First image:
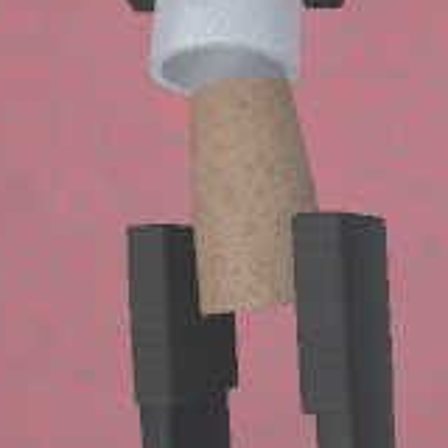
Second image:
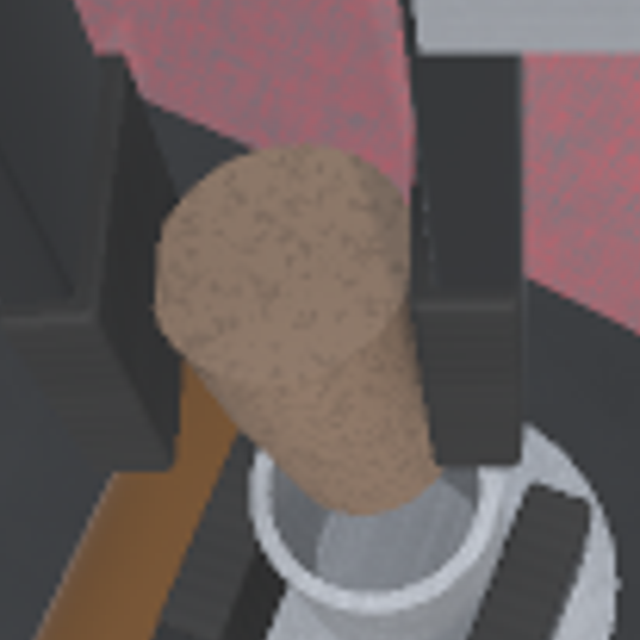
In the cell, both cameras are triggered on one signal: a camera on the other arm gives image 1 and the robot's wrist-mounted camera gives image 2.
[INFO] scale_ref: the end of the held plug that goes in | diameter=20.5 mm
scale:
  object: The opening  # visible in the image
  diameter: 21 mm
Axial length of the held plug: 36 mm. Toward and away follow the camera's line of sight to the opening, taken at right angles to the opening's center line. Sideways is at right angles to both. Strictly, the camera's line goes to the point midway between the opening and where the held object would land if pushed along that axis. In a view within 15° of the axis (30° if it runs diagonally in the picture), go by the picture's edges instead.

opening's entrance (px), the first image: (224, 73)
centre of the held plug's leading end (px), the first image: (240, 92)
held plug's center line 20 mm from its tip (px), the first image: (254, 209)
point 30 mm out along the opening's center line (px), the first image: (216, 255)
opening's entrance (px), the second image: (374, 489)
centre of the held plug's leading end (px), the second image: (368, 434)
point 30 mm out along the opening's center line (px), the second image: (337, 404)
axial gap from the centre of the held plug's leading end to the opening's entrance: 2 mm
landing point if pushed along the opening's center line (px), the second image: (370, 438)
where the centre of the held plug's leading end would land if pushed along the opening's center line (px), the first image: (241, 84)
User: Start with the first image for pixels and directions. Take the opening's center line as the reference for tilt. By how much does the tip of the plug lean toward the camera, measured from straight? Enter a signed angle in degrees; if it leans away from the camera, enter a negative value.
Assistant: 4°
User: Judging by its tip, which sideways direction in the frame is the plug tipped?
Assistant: Left
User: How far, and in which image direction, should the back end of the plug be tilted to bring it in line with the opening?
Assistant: 8° to the left
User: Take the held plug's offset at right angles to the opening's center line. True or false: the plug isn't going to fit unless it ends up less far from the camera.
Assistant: True
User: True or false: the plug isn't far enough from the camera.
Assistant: False
